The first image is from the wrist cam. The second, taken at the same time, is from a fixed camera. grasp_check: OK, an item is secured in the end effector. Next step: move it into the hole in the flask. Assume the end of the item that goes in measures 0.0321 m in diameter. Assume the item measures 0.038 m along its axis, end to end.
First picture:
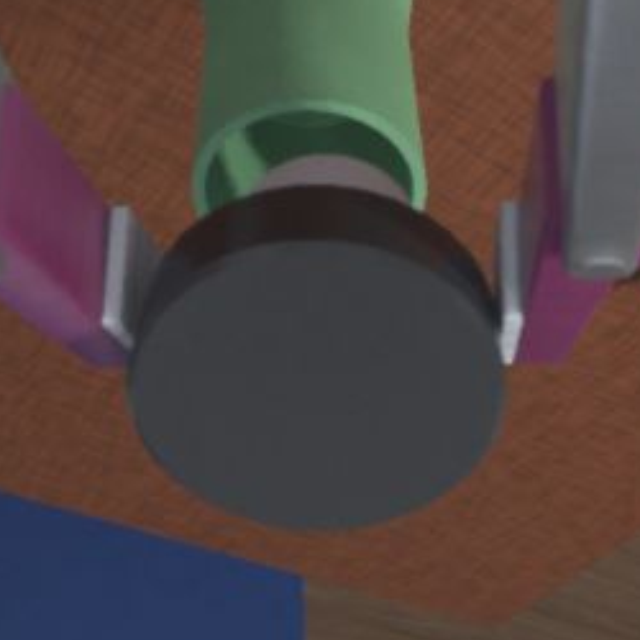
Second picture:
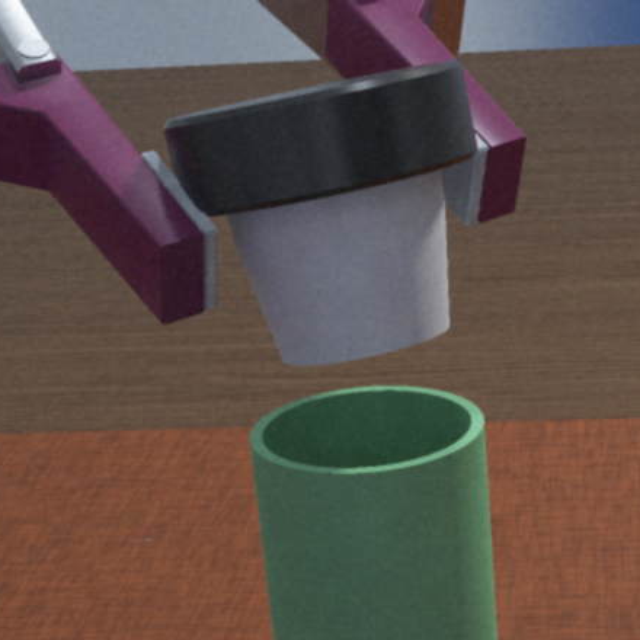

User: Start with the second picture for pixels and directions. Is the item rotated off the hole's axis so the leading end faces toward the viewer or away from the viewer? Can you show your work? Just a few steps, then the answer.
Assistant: If it were straight, the item would be seen about 71° from end-on
It's seen about 81° from end-on
Its rear end leans 81 - 71 = 10° away from the viewer, so its leading end points toward the viewer
So: toward

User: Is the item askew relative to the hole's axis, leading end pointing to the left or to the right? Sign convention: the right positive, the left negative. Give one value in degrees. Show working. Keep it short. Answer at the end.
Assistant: Leading end at (366, 343)
30 mm back along its center line: (323, 146)
If it were straight, that would be at (348, 147)
The difference has a component of 25.4 px to the left
At about 6.8 px/mm, that's 25.4 / 6.8 = 3.7 mm
Its rear end leans asin(3.7 / 30) = 7° that way, so its leading end points to the right
So: 7

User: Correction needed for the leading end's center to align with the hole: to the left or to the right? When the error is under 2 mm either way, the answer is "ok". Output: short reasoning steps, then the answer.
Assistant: Leading end at (366, 343), hole at (366, 427)
Gap along the axis ≈ 12.2 mm
Pushed straight in, it lands at (372, 417)
Its miss has a component of 6.8 px to the right
Scale that way ≈ 6.47 px/mm
Offset = 6.8 / 6.47 = 1.1 mm
So: ok

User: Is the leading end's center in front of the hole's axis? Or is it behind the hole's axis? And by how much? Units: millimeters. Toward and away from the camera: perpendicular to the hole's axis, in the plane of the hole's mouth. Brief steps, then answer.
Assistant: The second picture: leading end at (366, 343), hole at (366, 427)
The first picture: leading end at (328, 233), hole at (310, 194)
Let g be the gap along the axis, d the offset away from the second picture's camera, and s the offset to the right in the second picture
s ≈ 1.0 mm
In the second picture it looks 12.8 mm out along the axis: 0.93 g + 0.36 d = 12.8
In the first picture it looks 5.6 mm out along the axis: 0.66 g - 0.69 d + 0.29 s = 5.6
Solving: g = 12.2 mm, d = 4.0 mm
So: behind, 4.0 mm
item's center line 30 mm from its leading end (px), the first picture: (320, 361)
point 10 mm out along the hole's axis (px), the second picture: (361, 365)
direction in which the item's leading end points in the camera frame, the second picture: [0.20, 0.94, 0.27]
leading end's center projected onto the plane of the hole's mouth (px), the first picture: (326, 179)
